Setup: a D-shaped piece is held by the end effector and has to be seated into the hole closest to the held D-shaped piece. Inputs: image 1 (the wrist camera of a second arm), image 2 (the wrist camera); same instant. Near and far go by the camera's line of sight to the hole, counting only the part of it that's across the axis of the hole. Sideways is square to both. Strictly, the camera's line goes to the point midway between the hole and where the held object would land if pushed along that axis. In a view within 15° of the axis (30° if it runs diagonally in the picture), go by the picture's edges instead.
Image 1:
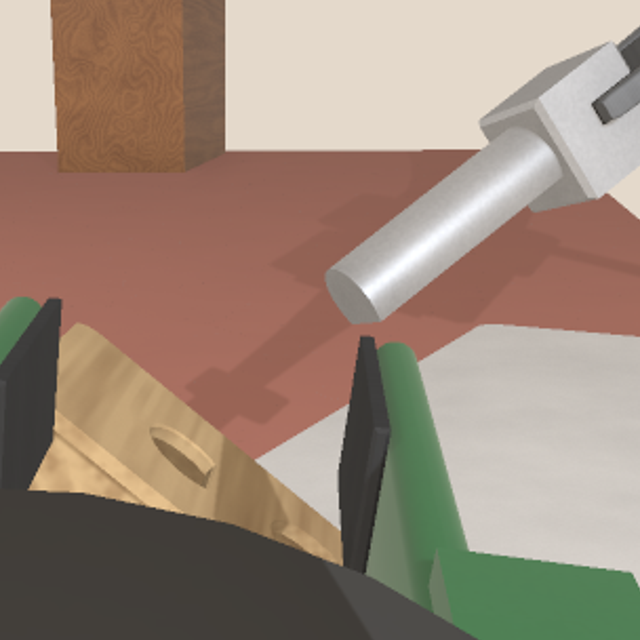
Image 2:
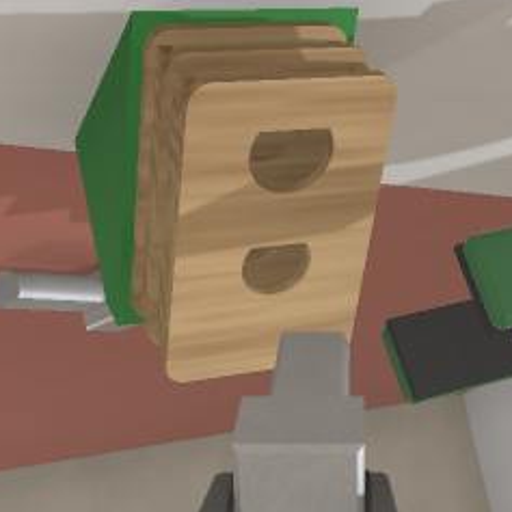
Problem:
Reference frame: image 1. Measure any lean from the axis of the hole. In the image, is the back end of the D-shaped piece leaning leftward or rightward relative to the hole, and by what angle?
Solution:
Rightward, 10°
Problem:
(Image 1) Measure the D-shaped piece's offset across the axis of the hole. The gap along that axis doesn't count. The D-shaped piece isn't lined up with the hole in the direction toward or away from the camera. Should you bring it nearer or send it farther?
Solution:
Nearer
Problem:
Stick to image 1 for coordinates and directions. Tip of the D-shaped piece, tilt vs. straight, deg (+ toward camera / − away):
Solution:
29°
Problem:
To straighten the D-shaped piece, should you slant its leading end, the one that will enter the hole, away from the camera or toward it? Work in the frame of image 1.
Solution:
away
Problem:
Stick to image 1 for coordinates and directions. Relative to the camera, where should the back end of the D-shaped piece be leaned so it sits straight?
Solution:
Toward the camera
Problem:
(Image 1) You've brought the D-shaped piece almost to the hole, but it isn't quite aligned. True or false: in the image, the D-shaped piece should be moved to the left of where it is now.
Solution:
True
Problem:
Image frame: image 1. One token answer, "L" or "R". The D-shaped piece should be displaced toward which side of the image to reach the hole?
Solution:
L
